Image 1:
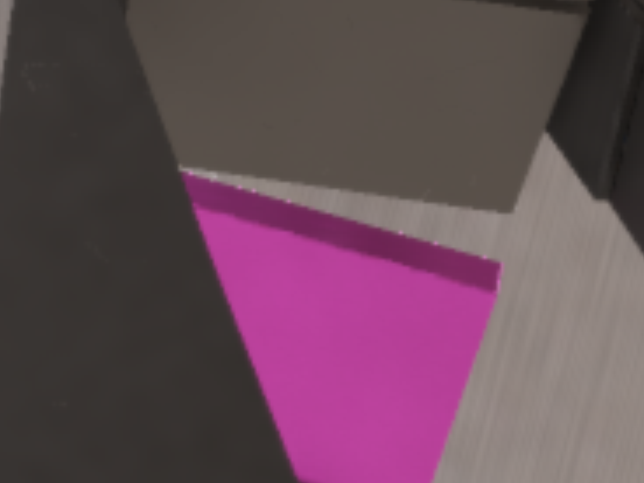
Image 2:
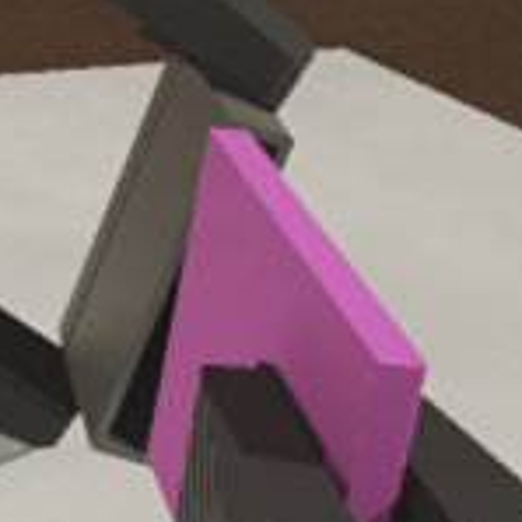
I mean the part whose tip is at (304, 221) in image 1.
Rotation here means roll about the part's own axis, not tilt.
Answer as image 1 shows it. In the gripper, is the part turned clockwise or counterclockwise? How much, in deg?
Counterclockwise, 1 deg
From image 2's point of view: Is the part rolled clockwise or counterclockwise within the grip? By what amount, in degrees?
Clockwise, 1 deg
